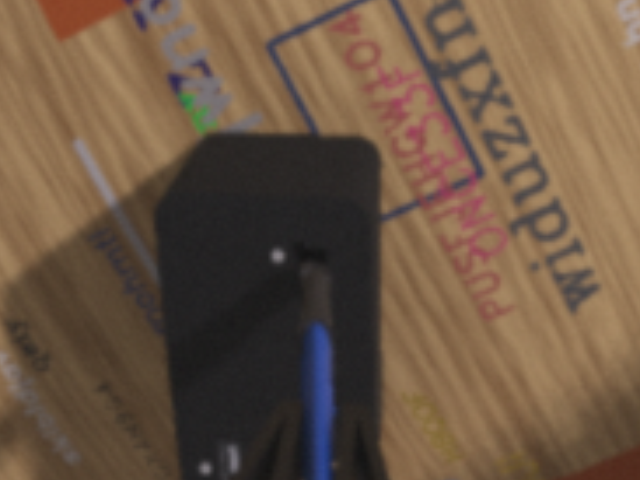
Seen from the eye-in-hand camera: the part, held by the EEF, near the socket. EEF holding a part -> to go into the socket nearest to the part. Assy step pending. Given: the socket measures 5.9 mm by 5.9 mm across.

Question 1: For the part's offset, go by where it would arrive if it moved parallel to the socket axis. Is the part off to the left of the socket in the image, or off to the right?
It's off to the right.

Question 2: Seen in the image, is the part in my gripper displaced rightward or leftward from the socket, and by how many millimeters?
Rightward, 1.6 mm

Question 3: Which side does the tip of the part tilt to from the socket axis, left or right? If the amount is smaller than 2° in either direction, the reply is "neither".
left

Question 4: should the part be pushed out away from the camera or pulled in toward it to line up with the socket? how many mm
pulled in toward the camera, 1.2 mm

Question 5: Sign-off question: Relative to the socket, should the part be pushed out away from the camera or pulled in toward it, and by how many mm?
In toward the camera, 1.2 mm

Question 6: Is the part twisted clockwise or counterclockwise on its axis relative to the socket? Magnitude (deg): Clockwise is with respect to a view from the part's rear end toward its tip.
Can't tell exactly from this view: somewhere between 24° clockwise and 8° counterclockwise. I'd look again from closer, or from another side.
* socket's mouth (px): (309,256)
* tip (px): (315,268)
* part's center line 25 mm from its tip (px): (316,338)
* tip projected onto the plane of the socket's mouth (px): (316,264)
